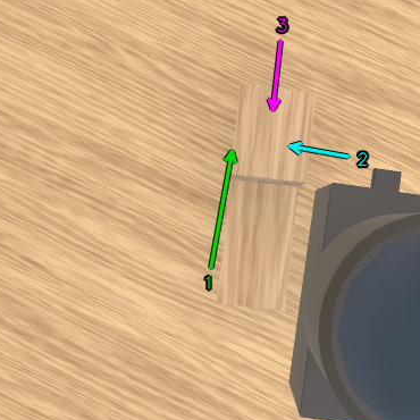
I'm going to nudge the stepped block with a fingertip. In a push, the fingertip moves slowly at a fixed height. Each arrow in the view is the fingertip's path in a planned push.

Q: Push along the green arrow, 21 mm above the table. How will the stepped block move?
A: It slides, and turns clockwise by about 30° (seen from above).
